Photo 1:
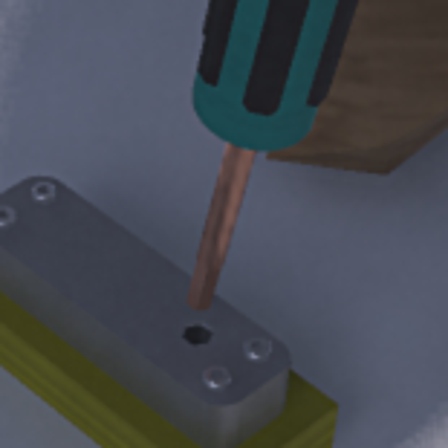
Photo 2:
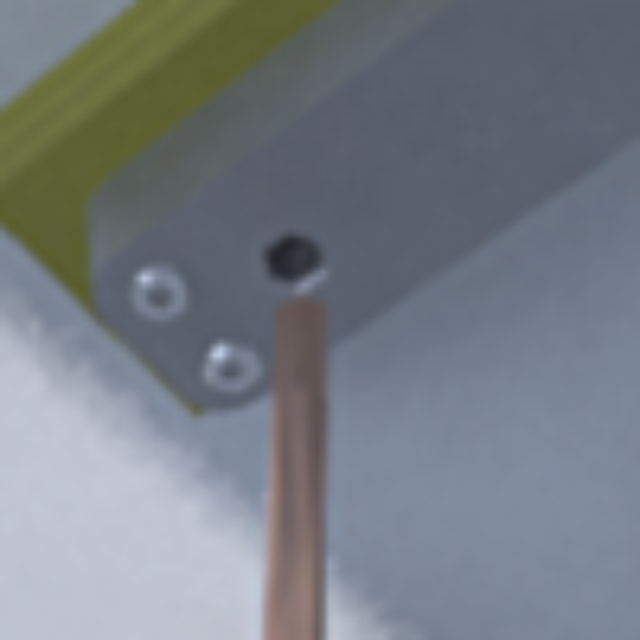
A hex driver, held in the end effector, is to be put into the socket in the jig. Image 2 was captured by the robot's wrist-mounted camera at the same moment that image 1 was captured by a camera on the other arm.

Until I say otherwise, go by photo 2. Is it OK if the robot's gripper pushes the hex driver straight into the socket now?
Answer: Not yet. Tilt the hex driver's back end 8 degrees to the right and 6 degrees nearer to the camera, pivoting on its tip. Turn it 3 degrees clockwise, as seen from its back end. Then slide it straight in.
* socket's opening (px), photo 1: (197, 333)
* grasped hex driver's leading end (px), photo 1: (198, 301)
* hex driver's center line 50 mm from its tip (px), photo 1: (268, 49)
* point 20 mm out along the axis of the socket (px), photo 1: (202, 235)
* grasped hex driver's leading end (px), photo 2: (303, 313)
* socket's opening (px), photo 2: (294, 263)
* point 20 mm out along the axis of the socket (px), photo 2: (321, 423)
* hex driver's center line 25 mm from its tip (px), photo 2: (295, 561)
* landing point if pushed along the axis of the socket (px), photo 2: (294, 262)
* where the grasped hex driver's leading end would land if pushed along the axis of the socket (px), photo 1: (197, 333)
